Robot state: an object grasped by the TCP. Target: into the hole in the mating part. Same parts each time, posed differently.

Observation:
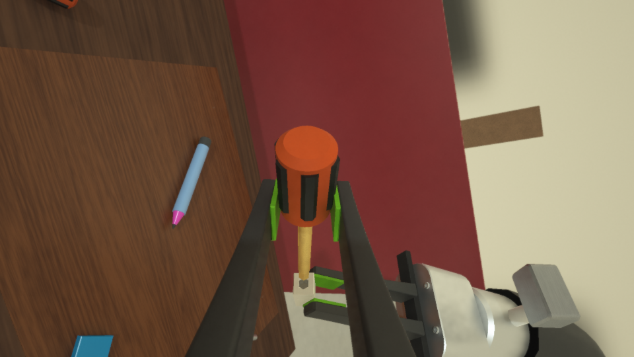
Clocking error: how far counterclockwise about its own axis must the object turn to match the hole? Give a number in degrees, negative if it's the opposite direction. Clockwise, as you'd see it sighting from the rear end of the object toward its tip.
+1
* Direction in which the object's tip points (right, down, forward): [-0.04, 0.63, 0.78]

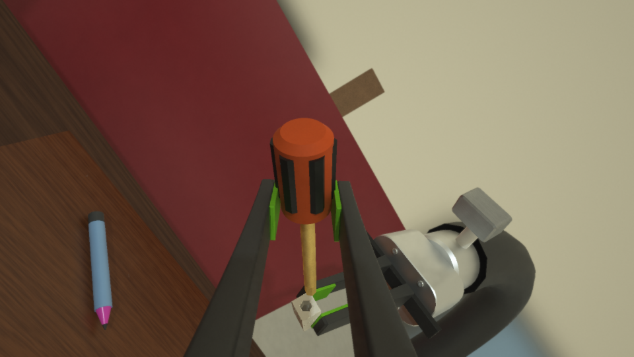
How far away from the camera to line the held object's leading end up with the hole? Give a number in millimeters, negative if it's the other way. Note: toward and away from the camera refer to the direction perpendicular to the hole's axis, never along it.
-3.2
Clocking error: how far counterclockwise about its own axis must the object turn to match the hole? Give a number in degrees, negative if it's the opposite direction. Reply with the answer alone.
+11
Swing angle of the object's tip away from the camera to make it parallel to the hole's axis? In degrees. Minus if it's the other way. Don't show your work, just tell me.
+9
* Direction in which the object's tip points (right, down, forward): [0.01, 0.73, 0.68]

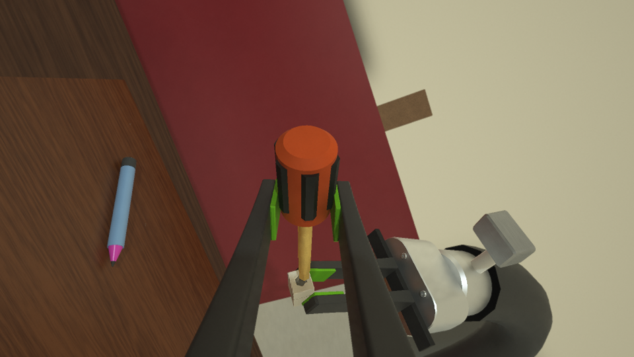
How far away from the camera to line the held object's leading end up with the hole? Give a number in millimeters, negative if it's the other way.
-1.8
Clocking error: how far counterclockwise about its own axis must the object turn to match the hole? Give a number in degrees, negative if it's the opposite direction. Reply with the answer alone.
+17
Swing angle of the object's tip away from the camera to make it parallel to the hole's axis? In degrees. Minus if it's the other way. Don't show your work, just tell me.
0
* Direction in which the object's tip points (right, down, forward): [-0.04, 0.63, 0.77]

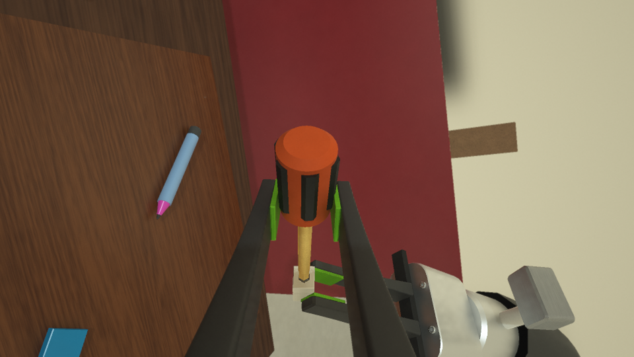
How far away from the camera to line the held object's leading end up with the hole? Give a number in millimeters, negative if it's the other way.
0.0
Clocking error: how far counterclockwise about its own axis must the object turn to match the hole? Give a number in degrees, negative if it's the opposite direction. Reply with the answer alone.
0
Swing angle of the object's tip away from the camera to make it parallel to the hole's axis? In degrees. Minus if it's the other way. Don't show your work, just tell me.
0
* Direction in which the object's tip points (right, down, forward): [-0.04, 0.63, 0.78]

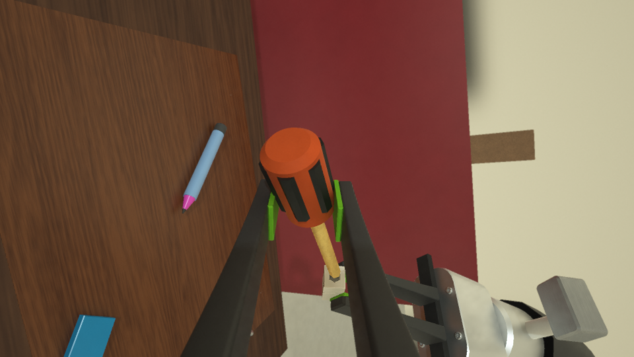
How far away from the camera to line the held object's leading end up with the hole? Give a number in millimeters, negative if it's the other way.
0.0
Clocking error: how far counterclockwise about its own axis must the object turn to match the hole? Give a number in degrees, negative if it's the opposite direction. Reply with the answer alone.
+13
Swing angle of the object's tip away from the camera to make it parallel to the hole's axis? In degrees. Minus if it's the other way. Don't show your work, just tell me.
-4
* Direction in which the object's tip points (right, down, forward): [0.19, 0.61, 0.77]

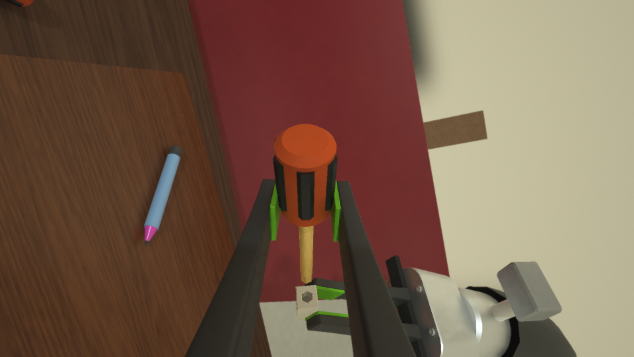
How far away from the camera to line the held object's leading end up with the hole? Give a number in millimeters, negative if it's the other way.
-6.3
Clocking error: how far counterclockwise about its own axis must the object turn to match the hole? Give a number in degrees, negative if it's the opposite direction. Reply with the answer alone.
+12
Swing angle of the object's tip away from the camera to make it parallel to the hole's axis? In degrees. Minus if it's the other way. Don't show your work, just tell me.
+2
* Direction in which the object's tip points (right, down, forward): [-0.02, 0.65, 0.76]

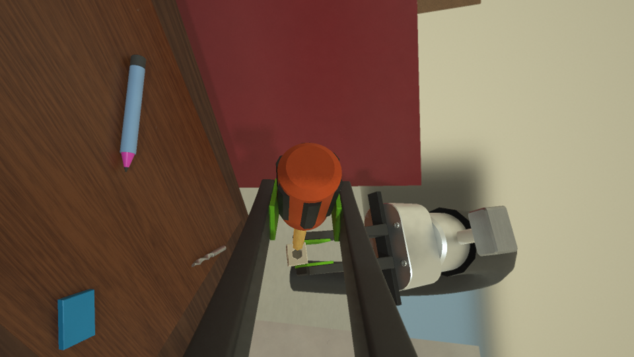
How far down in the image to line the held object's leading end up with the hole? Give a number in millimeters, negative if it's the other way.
+4.4
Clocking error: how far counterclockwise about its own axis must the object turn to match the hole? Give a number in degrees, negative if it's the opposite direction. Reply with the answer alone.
+9
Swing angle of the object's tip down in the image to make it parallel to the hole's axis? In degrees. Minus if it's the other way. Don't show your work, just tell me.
-8
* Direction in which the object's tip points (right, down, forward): [-0.09, 0.41, 0.91]

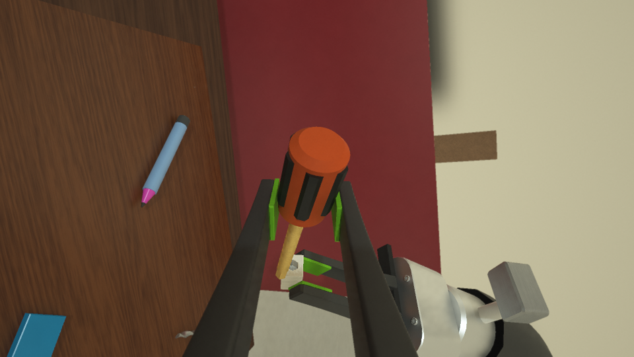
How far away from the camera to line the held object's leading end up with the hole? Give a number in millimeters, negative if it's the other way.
+7.3
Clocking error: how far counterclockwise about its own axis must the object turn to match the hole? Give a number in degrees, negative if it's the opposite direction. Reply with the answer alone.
+16
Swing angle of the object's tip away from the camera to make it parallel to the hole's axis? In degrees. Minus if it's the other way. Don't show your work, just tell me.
0
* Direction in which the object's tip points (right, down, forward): [-0.21, 0.62, 0.76]
